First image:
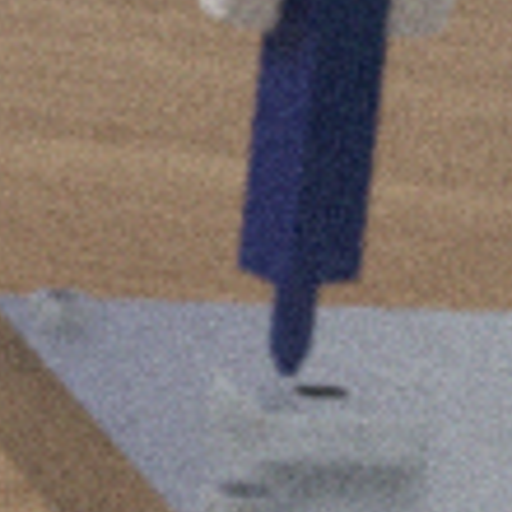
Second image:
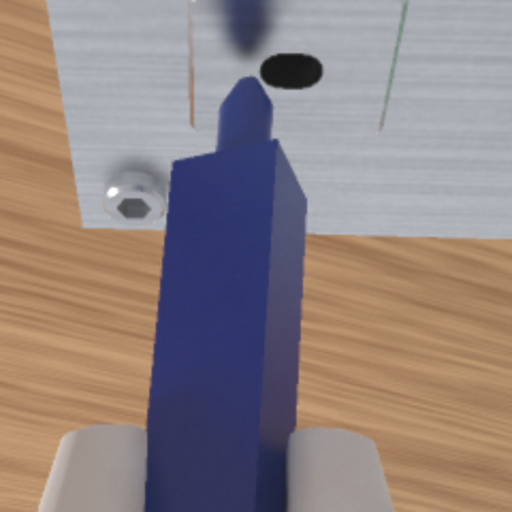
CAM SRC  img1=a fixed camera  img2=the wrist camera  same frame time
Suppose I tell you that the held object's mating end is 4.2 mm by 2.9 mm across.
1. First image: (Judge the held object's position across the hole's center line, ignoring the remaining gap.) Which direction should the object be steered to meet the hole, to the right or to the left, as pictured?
It should be steered to the right.
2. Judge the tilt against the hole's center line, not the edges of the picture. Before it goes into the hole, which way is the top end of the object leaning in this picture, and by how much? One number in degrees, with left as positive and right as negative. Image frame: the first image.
1.5°
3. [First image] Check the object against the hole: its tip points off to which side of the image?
Right
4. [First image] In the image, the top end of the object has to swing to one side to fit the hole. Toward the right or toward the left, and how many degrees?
Toward the right, 1.5°
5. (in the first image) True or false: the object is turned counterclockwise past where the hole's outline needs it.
True
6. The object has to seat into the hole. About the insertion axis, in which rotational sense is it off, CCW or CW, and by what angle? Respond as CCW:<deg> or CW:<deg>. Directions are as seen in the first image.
CCW:21.9
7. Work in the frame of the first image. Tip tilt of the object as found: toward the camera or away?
As found, the tip is tilted 1.9° away from the camera.
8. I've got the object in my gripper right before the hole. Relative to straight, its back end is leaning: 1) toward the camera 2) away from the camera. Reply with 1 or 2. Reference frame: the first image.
1
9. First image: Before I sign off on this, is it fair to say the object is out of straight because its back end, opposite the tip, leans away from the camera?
No
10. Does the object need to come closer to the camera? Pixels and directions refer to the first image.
No.
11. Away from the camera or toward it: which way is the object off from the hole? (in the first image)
toward
